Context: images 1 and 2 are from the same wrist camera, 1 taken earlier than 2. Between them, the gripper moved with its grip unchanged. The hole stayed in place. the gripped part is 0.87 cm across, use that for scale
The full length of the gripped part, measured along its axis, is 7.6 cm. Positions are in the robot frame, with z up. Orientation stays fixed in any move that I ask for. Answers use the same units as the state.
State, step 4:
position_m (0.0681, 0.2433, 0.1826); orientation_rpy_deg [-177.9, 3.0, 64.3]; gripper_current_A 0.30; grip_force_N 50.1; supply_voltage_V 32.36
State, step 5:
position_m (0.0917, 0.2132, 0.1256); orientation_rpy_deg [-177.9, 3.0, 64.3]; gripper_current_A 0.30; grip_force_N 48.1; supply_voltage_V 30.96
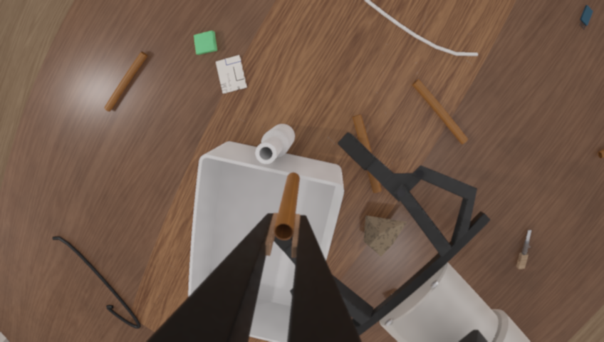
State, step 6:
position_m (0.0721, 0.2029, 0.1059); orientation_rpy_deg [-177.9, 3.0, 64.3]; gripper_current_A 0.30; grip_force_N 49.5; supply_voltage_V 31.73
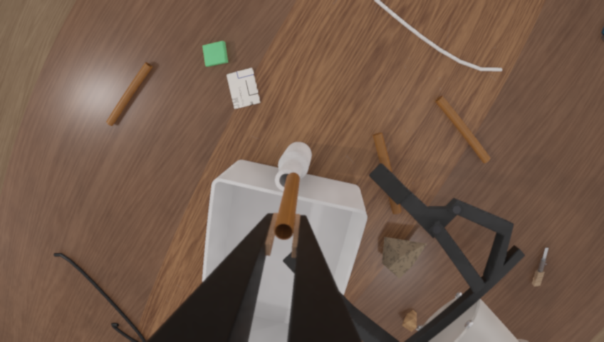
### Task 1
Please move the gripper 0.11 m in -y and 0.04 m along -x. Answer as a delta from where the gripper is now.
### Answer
(-0.0400, -0.1100, 0.0000)
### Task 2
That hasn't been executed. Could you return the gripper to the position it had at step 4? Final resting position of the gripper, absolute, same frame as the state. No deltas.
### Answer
(0.0681, 0.2433, 0.1826)
